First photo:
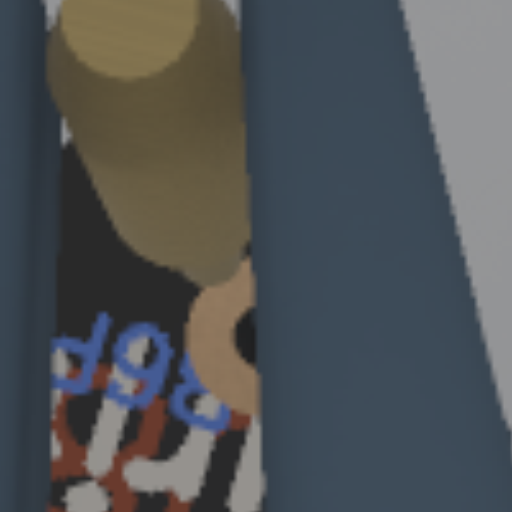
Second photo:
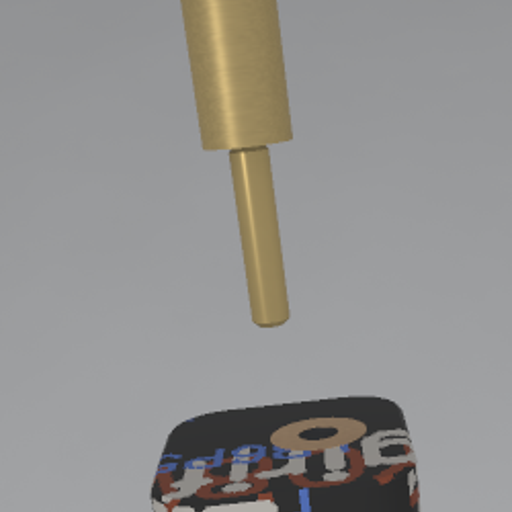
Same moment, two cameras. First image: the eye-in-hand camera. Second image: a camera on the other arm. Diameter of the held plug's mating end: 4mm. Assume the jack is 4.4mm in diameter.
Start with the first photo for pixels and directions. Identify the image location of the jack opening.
(267, 336)
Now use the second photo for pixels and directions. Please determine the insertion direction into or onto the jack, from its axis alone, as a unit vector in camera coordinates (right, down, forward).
[0.10, 0.91, 0.39]
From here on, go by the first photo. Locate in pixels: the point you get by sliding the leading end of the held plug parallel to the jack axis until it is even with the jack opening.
(223, 293)
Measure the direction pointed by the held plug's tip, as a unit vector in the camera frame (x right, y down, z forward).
[0.03, 0.30, 0.95]
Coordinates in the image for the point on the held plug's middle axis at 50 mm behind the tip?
(130, 16)
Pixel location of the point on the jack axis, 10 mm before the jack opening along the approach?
(259, 307)
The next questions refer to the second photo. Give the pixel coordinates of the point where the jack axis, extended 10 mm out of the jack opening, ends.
(307, 342)
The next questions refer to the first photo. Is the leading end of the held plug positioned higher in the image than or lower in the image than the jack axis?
Higher
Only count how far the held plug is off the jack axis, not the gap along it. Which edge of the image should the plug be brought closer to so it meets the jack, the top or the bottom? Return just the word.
bottom
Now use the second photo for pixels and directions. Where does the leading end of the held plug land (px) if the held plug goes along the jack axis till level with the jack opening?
(286, 431)
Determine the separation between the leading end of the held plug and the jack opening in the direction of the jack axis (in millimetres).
11.9 mm
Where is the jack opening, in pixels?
(318, 433)
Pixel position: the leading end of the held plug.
(271, 324)
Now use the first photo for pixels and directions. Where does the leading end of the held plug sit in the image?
(210, 256)
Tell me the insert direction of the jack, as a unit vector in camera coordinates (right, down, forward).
[0.03, 0.30, 0.95]
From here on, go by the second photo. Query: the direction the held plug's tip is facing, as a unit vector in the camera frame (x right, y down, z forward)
[0.10, 0.91, 0.39]
